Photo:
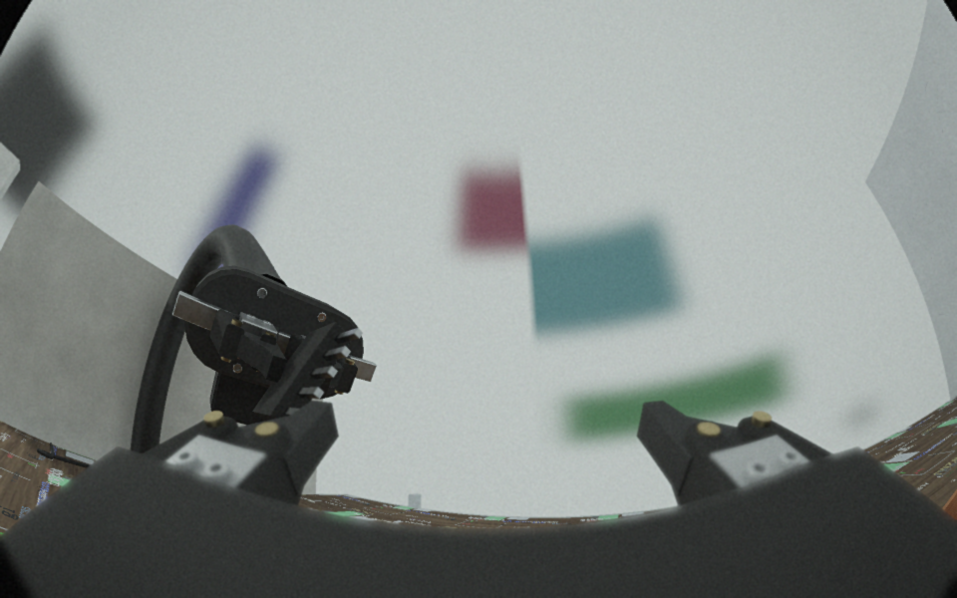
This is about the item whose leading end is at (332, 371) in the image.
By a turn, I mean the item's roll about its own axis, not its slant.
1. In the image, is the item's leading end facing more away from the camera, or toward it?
Toward

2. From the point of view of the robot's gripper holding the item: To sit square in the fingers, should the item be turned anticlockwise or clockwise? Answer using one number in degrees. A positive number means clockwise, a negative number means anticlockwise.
25

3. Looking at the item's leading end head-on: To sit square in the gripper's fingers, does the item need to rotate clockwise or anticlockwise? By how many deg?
Anticlockwise, 25°
